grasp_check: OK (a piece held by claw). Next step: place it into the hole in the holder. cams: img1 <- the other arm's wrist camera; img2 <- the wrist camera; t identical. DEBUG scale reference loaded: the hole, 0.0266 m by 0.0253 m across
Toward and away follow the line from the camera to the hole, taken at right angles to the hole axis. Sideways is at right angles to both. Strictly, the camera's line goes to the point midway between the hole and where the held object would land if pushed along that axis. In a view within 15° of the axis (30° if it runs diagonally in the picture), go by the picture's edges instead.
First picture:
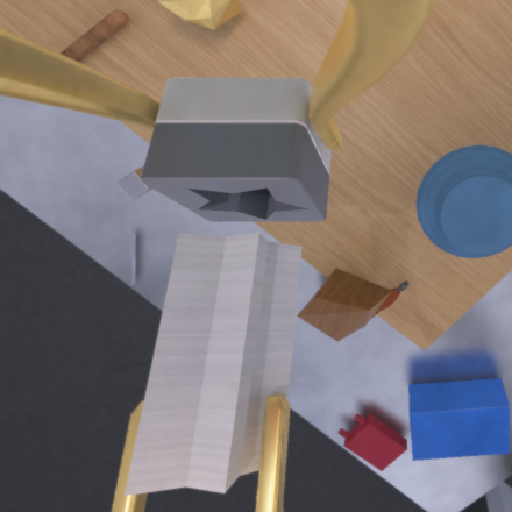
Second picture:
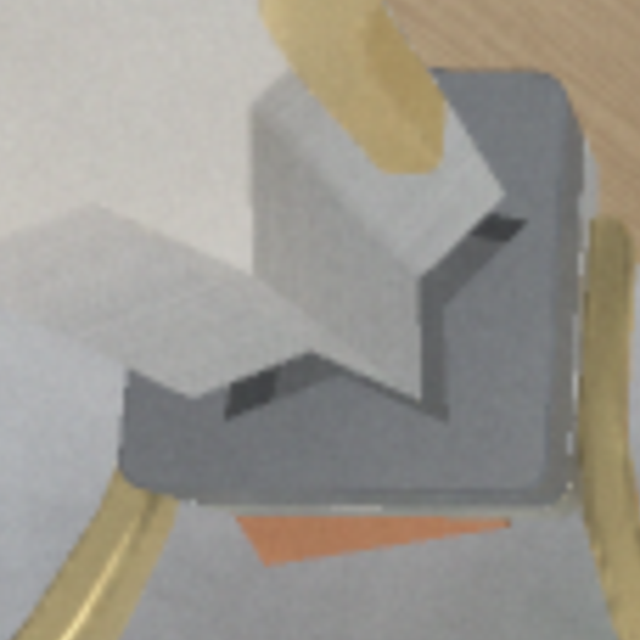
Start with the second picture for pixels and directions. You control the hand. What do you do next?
It's lined up and straight, so push it straight in.

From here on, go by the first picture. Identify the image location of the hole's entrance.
(246, 204)

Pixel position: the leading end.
(239, 243)

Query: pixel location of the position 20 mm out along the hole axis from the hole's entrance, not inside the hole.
(232, 294)

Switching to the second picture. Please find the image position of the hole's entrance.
(347, 273)

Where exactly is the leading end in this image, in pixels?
(319, 247)

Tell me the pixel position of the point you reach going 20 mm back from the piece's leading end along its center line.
(238, 174)

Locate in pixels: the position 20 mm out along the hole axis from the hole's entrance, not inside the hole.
(276, 212)

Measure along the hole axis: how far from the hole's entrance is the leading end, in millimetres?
9 mm

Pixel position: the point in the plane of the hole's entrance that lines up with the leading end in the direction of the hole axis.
(349, 273)

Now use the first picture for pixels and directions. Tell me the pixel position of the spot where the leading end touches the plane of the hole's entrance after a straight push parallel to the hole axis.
(246, 204)
